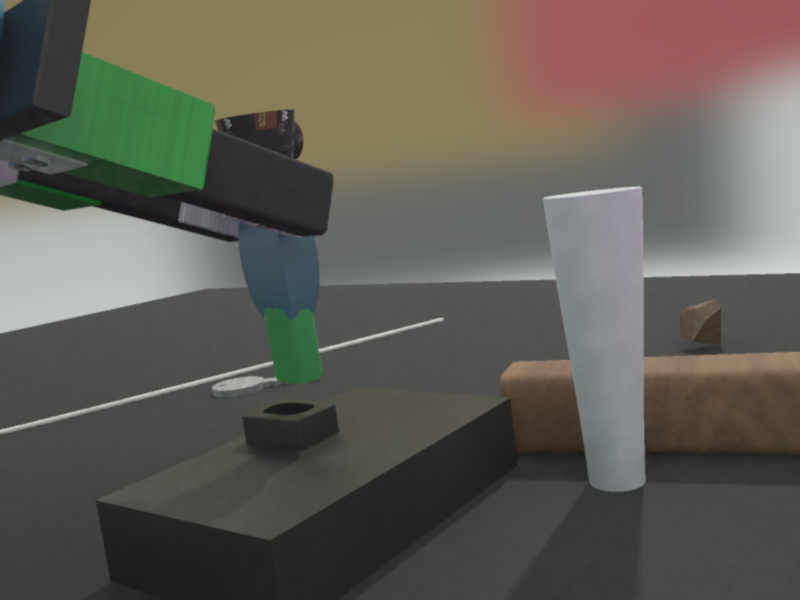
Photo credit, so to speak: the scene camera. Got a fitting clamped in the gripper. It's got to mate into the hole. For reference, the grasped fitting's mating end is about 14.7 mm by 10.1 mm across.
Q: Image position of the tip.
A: [299, 377]
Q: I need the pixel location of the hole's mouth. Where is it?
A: [288, 408]
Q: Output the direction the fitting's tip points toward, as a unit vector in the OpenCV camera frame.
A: [0.14, 0.97, 0.19]
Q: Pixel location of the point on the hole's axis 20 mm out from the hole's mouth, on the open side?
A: [278, 342]
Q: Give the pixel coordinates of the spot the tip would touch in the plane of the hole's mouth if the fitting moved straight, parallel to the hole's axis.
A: [303, 409]
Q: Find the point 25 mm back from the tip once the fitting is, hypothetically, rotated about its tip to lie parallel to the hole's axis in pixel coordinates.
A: [287, 292]
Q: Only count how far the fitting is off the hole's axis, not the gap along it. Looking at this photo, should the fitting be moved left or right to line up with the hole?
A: It should be moved left.
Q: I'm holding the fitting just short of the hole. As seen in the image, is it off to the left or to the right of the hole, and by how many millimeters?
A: To the right, 4.4 mm
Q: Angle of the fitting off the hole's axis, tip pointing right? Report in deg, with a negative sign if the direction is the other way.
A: 1.5
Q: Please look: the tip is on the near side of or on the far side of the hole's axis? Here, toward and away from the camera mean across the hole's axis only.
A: Near side
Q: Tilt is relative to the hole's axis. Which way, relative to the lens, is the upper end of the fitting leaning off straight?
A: Toward the lens
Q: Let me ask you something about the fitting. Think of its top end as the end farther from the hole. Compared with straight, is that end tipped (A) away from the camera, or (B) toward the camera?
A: B
